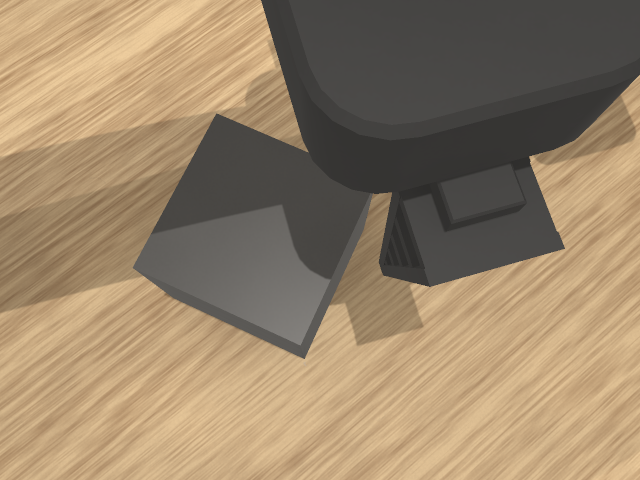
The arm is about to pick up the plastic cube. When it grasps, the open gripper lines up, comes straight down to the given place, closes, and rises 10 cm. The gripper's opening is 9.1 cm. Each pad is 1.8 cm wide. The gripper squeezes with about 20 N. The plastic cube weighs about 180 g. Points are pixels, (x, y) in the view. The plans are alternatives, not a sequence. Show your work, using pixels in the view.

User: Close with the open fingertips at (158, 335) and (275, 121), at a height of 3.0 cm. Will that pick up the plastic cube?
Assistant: Way in: clear.
The fingers overlap it by 2.9 cm from their tips.
Width at the pads: 5.8 cm
Once gripped, the pads press on it head-on.
Weight: about 180 g
Center of mass: (264, 245), 1.9 cm horizontally from the middle of where it's gripped
The pads can hold that.
Answer: Yes.

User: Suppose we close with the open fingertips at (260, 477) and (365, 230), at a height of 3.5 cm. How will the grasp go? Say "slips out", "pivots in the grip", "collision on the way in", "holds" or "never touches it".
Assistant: Way in: a finger hits the plastic cube at (369, 196).
Answer: collision on the way in

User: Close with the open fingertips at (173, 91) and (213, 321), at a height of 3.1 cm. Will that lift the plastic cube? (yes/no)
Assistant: Way in: a finger hits the plastic cube at (228, 312).
Answer: no
